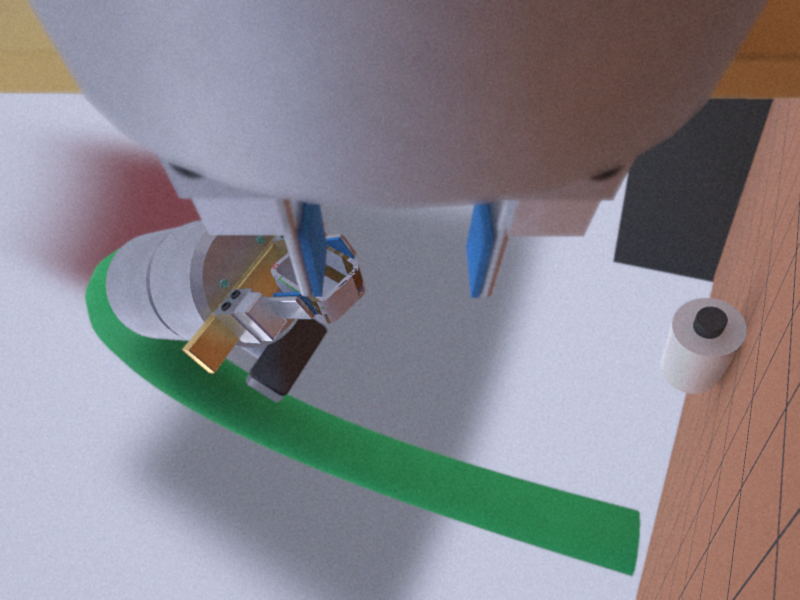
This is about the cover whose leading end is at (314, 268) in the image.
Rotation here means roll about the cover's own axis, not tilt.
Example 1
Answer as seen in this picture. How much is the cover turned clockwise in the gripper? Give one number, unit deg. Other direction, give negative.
15.4
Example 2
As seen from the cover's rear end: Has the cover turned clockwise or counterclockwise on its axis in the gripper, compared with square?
counterclockwise
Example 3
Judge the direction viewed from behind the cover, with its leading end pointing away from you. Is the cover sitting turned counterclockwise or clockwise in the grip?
counterclockwise
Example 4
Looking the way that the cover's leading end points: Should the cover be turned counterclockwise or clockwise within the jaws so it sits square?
clockwise
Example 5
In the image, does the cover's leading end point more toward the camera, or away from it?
toward
